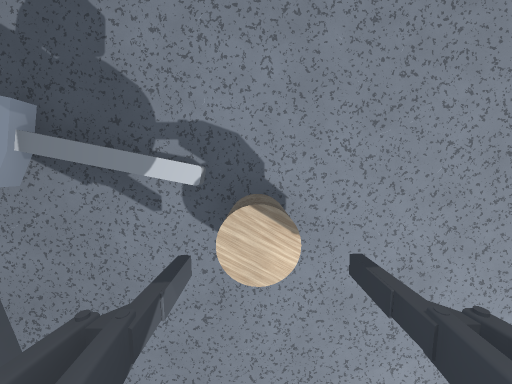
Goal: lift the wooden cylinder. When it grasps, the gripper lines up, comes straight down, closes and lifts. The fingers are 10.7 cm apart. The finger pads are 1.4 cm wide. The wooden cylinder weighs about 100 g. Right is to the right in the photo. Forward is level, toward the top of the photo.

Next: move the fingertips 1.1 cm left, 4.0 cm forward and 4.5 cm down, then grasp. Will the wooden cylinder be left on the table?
Yes.
